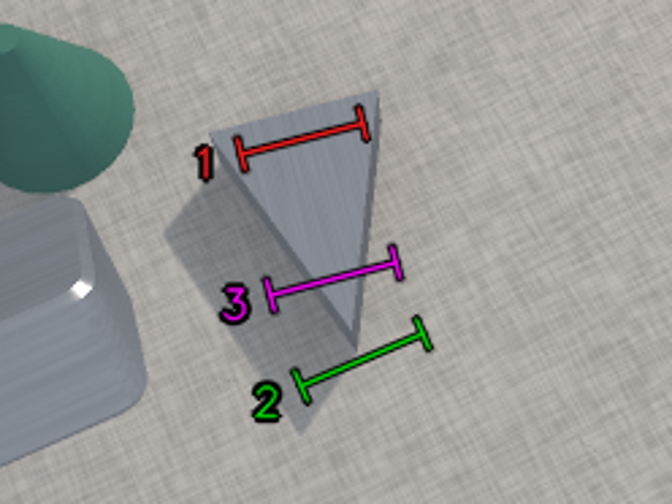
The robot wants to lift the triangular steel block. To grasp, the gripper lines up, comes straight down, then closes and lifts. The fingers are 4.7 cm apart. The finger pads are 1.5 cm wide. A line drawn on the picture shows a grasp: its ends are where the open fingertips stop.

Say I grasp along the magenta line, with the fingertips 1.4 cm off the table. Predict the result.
It slips out of the fingers as they lift.
